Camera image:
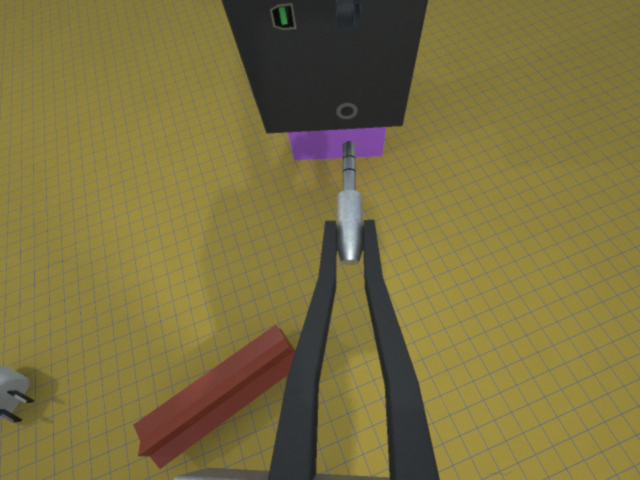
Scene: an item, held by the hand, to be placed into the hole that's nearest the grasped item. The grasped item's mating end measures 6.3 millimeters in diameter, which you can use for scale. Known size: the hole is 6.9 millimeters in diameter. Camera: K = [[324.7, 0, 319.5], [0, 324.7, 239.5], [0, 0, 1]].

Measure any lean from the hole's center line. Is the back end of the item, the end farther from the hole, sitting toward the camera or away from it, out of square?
Away from it
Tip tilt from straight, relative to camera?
2° toward the camera.
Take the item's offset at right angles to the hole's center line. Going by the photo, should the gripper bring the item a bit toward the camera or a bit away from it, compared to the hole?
A bit away from the camera, 1.1 mm.
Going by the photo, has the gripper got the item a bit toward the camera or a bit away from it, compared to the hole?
A bit toward the camera, 1.1 mm.
